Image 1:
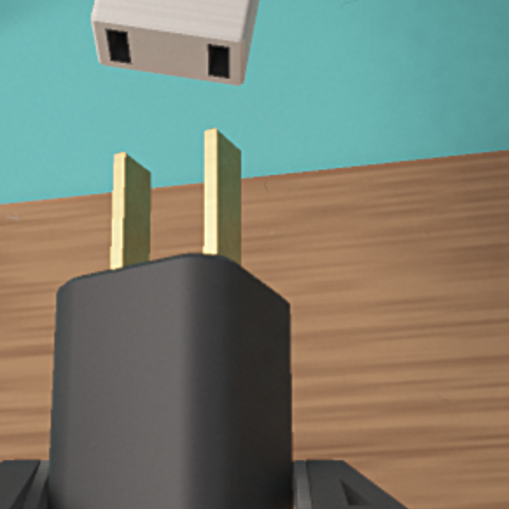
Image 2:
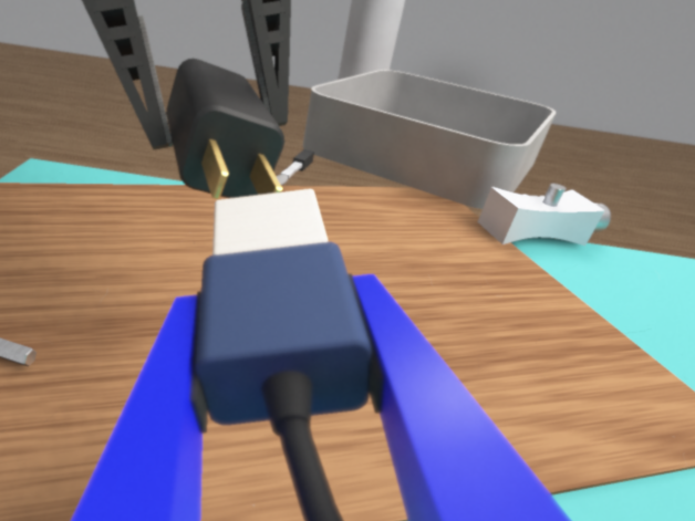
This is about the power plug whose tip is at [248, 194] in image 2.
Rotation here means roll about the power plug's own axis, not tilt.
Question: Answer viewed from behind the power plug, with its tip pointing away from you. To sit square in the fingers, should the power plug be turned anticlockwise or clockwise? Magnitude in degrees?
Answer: 28° clockwise
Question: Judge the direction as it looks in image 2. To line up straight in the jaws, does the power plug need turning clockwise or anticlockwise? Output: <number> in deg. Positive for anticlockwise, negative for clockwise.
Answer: 28
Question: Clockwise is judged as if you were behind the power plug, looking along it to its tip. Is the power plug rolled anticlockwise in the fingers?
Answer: Yes
